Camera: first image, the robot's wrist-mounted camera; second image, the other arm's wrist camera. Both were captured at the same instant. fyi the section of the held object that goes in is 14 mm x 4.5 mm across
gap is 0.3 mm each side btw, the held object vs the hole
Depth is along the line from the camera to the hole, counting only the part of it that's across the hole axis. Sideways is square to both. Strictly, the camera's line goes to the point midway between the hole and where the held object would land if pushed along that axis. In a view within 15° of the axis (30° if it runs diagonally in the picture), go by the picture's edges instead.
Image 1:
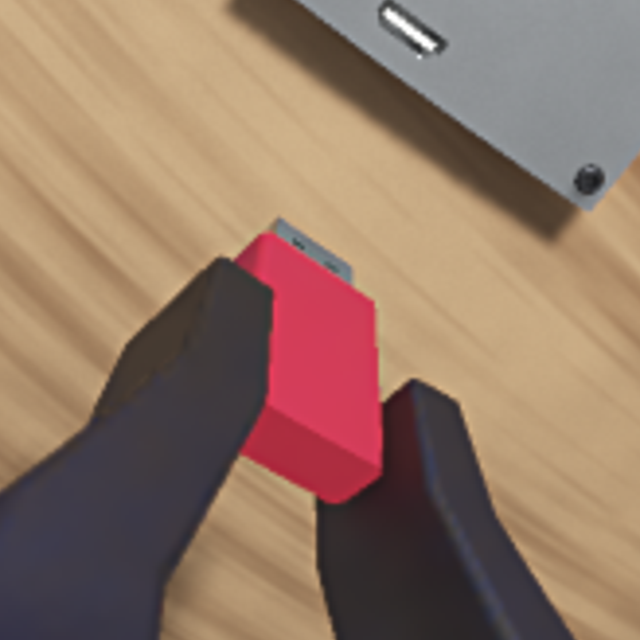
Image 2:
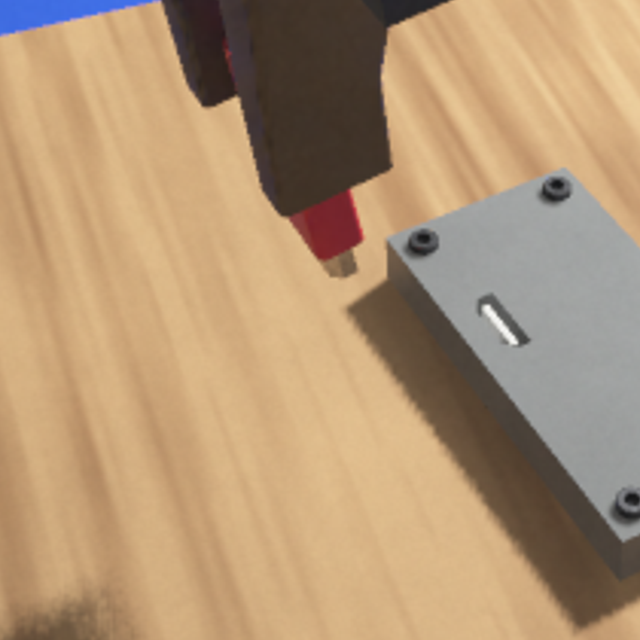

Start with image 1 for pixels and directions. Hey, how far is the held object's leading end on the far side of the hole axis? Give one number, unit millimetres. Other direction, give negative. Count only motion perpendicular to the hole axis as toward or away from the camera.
16.1
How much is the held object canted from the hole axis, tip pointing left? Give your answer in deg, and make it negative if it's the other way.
-8
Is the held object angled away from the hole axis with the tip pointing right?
yes
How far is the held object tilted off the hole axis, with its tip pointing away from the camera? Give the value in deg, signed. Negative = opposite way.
-4
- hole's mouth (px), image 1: [410, 31]
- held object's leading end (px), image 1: [306, 250]
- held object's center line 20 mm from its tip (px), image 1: [300, 329]
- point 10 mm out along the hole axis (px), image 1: [421, 43]
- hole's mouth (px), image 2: [500, 321]
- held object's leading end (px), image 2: [328, 253]
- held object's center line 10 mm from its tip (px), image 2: [316, 213]
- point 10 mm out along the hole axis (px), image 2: [500, 284]
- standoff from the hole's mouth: 34.3 mm
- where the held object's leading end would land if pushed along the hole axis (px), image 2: [339, 389]
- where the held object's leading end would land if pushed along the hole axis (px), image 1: [292, 169]
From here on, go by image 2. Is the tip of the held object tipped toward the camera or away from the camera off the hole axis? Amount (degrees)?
3 degrees away
